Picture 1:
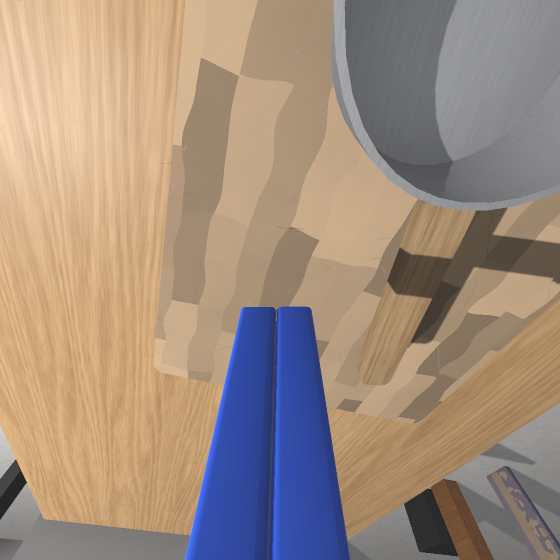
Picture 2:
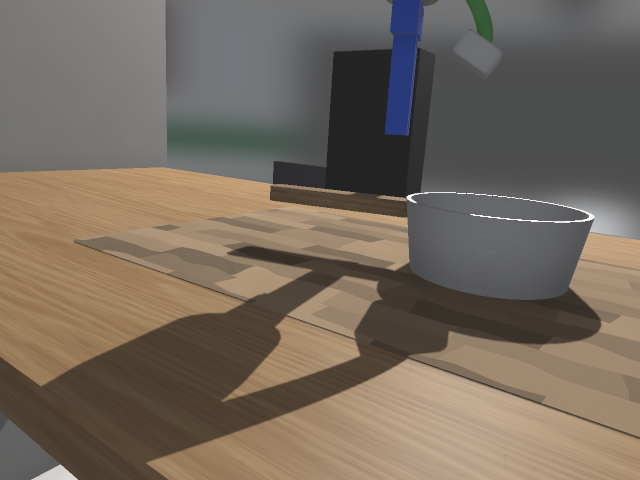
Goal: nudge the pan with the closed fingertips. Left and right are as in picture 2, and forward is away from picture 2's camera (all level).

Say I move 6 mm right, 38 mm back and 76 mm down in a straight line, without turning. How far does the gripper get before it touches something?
All the way
